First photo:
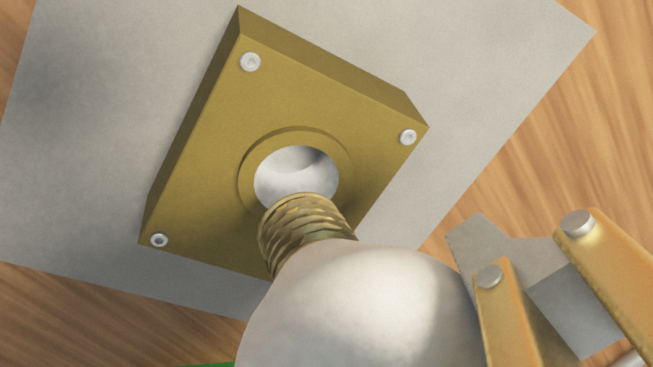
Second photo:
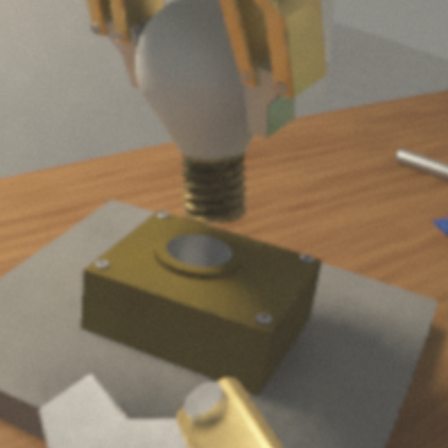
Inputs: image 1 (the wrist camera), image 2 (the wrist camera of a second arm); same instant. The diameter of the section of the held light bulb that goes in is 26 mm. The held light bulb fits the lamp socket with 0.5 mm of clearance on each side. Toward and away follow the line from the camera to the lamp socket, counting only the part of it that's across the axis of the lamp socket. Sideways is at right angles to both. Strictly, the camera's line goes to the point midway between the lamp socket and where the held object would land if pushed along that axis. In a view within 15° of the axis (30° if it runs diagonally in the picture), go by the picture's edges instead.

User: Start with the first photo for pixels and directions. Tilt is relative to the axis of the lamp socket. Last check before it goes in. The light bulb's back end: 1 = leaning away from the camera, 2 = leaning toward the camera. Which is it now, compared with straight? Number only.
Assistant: 2
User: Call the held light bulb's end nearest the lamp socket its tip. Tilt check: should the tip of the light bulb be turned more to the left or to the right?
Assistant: right
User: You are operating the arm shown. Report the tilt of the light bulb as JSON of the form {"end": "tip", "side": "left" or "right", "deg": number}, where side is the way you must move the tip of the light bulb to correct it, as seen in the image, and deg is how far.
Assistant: {"end": "tip", "side": "right", "deg": 8}
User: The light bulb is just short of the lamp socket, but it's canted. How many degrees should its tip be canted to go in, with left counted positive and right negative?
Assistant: -8°
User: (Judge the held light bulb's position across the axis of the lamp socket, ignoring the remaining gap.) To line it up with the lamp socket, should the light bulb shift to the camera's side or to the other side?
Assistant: the camera's side
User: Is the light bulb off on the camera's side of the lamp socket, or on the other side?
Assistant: the other side
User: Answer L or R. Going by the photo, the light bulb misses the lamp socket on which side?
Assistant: L
